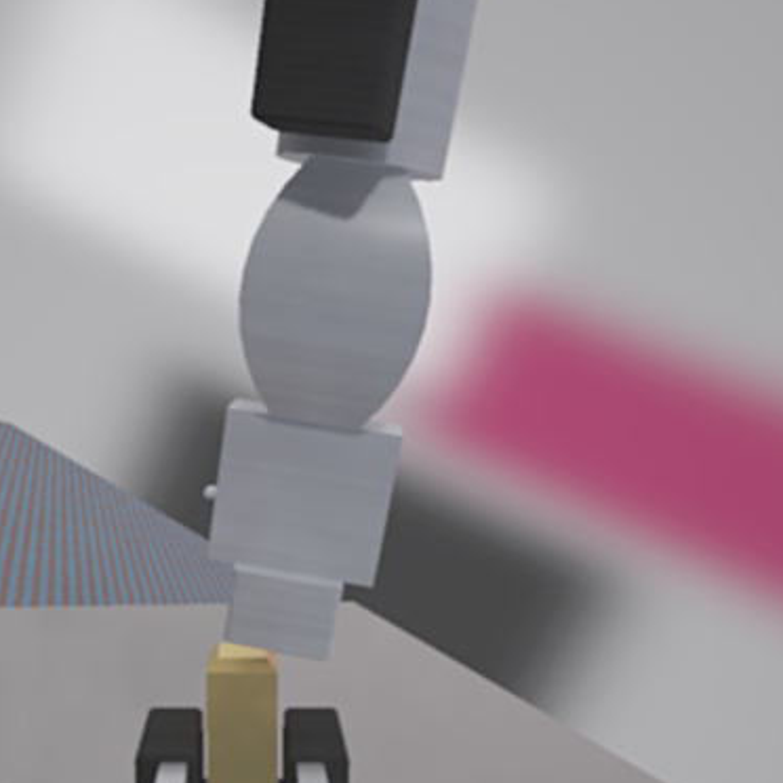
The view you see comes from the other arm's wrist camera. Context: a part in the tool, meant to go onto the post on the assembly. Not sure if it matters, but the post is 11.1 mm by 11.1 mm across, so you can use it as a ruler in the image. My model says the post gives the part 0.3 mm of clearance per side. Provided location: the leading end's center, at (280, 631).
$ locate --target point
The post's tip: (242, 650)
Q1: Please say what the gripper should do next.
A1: Tilt the part's back end 8° left and 8° farther from the camera, pivoting on its leading end. Turn it 7° counterclockwise, as seen from its back end. Shift the part 6.0 mm left. Then slide it straight on.
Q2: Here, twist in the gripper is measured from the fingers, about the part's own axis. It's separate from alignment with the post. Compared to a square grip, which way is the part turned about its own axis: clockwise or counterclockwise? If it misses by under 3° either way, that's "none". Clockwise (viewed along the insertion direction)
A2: counterclockwise
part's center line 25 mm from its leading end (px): (305, 480)
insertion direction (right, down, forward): [0.00, 0.98, 0.20]
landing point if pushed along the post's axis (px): (280, 649)
